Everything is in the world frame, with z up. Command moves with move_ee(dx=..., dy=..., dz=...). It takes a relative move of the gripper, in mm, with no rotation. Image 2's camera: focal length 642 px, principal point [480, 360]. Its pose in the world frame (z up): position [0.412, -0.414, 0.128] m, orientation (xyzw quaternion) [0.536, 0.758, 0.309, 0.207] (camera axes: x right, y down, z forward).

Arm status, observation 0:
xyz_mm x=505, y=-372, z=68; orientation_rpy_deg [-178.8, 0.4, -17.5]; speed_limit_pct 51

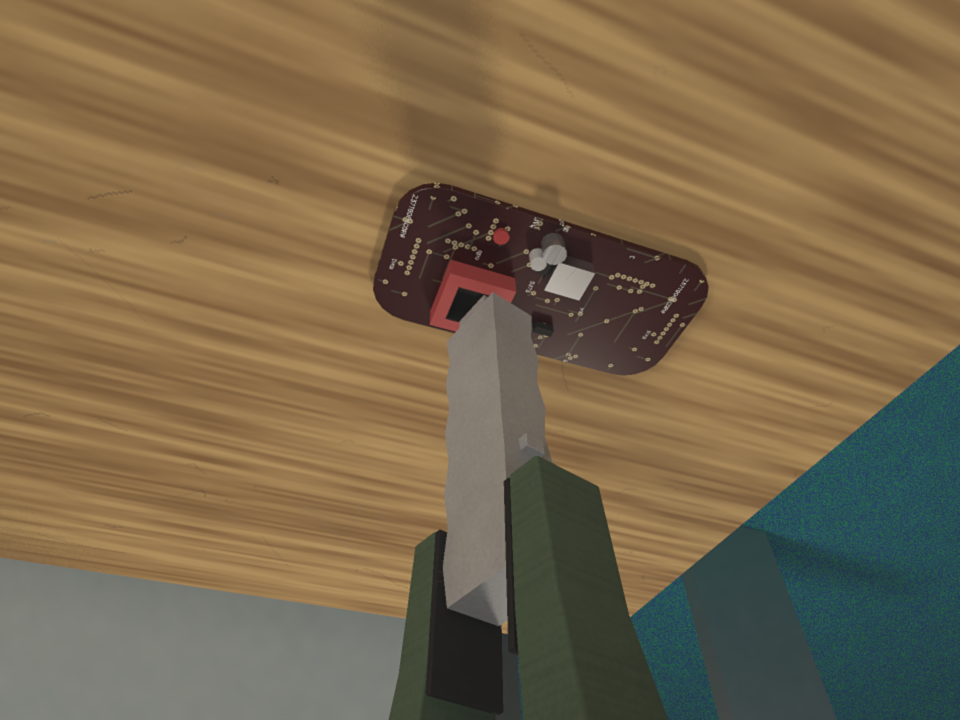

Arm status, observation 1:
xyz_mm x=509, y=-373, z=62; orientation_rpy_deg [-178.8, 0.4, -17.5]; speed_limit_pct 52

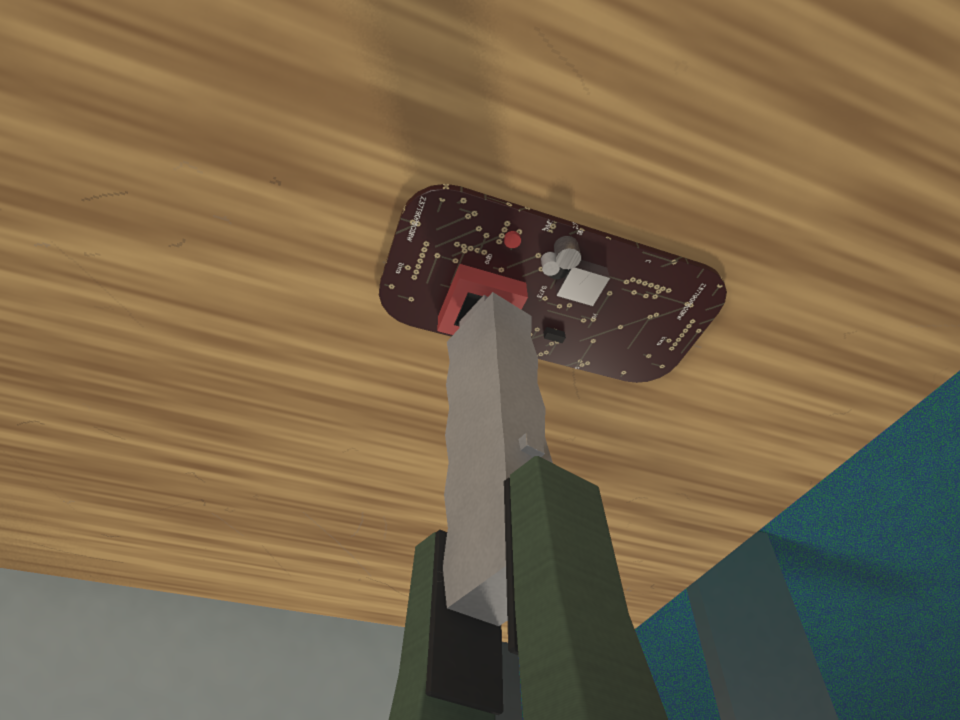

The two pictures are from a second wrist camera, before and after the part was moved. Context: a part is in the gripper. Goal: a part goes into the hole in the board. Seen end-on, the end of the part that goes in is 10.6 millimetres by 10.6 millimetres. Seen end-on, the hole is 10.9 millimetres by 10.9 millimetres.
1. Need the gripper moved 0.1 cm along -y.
move_ee(dx=0, dy=-1, dz=0)
